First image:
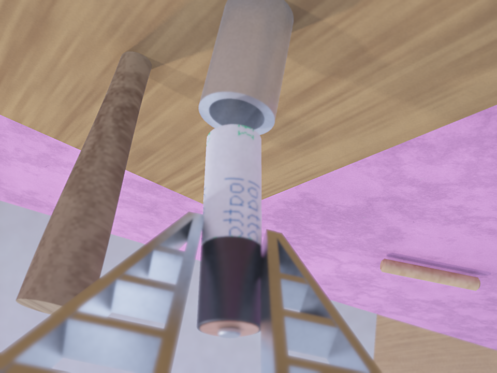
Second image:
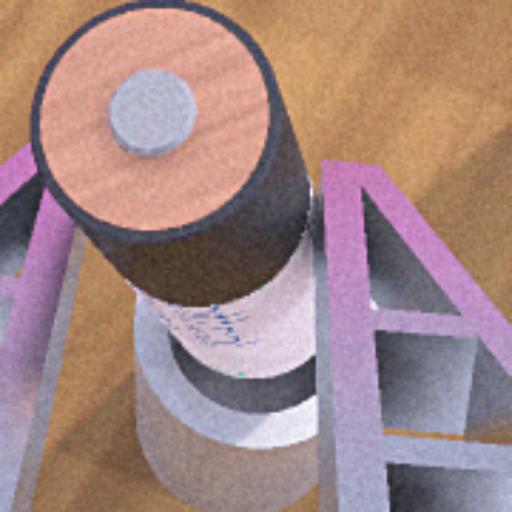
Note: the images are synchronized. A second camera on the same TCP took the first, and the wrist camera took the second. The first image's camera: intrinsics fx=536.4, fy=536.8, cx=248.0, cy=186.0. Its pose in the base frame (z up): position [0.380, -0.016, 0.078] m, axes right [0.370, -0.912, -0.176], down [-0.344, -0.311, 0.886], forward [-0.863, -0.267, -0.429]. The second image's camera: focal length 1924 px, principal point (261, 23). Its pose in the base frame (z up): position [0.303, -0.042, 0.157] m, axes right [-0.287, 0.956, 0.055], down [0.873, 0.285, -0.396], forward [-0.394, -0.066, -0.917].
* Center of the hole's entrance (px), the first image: (236, 115)
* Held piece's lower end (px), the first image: (234, 139)
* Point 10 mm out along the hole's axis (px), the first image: (229, 147)
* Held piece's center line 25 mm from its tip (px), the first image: (232, 225)
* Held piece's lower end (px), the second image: (254, 289)
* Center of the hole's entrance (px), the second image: (258, 323)
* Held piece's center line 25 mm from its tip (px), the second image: (213, 218)
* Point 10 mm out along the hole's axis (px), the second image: (265, 290)
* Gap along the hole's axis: 7 mm
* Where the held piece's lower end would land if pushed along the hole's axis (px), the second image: (250, 311)
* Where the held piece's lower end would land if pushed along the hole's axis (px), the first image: (238, 117)

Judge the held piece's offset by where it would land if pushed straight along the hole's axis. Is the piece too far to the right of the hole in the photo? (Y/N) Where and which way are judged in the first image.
Y

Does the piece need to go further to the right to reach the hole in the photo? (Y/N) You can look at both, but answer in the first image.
N

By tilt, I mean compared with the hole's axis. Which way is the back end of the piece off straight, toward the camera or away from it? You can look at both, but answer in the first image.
Toward the camera, by 5°.

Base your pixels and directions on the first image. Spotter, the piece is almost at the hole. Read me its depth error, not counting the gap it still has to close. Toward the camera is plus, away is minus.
-1 mm

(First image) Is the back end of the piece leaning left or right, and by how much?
Right, 9°

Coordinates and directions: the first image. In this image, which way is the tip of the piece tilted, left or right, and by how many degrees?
Left, 9 degrees
